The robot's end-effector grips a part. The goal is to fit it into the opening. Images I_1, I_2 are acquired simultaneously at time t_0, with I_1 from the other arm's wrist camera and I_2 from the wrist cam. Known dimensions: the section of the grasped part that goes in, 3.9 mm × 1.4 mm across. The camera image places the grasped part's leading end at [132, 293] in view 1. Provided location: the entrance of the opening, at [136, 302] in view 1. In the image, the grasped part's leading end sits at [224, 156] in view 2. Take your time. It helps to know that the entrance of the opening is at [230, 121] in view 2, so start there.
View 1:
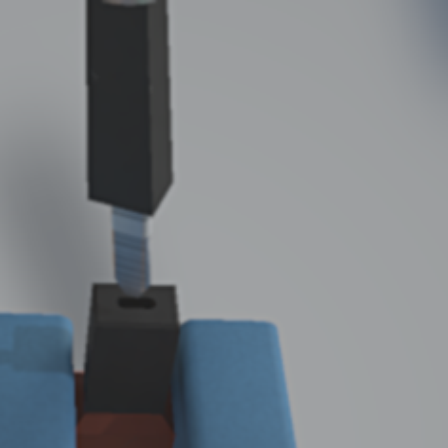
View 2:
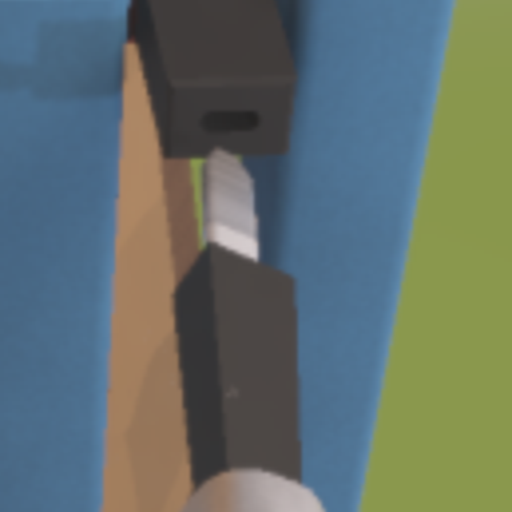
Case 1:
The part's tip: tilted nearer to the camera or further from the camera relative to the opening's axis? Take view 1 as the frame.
further

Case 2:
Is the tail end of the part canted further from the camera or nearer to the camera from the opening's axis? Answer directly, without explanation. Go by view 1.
nearer

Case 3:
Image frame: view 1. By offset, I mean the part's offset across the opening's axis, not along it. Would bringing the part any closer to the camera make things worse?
Yes

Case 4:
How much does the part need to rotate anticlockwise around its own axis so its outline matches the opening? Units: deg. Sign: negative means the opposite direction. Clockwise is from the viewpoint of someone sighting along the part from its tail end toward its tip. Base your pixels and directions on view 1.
26

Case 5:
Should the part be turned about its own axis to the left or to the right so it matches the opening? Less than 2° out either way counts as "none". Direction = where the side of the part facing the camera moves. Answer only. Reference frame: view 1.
right

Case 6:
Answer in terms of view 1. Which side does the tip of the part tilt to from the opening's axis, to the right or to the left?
right

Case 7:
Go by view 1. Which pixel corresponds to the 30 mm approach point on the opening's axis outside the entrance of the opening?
[175, 41]

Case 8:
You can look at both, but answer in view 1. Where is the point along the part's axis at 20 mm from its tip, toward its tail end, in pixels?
[129, 130]

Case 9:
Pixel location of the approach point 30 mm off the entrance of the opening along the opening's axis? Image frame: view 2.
[310, 421]

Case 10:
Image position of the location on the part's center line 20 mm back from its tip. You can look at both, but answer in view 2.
[238, 356]

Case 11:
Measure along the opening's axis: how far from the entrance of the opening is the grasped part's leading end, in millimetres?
2.4 mm

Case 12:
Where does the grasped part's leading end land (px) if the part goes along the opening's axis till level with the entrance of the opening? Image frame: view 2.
[219, 135]

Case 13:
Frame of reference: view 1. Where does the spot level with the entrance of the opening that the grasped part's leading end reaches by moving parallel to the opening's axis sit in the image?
[130, 310]
